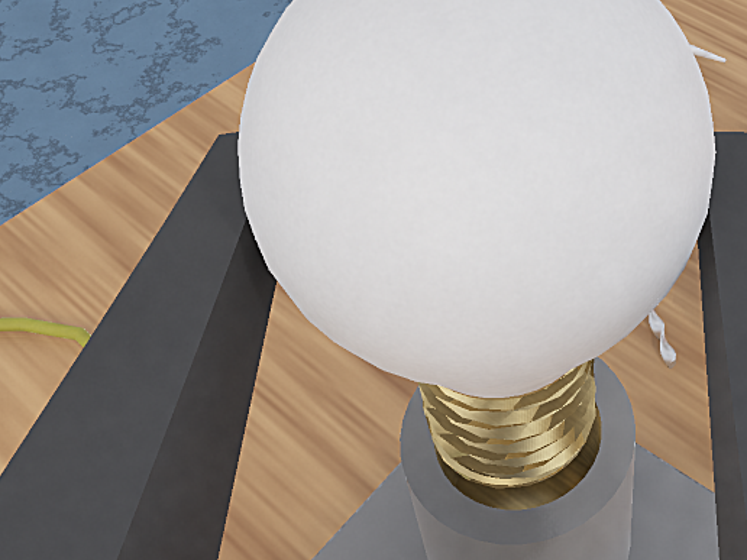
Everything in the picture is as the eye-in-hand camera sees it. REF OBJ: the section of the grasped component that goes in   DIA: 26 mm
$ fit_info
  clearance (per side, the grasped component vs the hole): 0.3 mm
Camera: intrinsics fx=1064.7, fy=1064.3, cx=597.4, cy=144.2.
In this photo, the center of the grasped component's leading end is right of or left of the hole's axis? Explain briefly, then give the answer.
Lower end at (511, 413), hole at (518, 430)
Gap along the axis ≈ 7.2 mm
Pushed straight in, it lands at (514, 436)
Its miss has a component of 4.7 px left
Scale that way ≈ 6.37 px/mm
Offset = 4.7 / 6.37 = 0.7 mm
Answer: left
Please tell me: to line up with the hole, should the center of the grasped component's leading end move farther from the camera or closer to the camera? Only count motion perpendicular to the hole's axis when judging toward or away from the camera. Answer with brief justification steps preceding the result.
Lower end at (511, 413), hole at (518, 430)
Gap along the axis ≈ 7.2 mm
Pushed straight in, it lands at (514, 436)
Its miss has a component of 6.2 px closer to the camera
Scale that way ≈ 5.69 px/mm
Offset = 6.2 / 5.69 = 1.1 mm
Answer: farther
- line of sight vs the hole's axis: 30°
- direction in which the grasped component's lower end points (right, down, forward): [0.00, 0.70, 0.71]
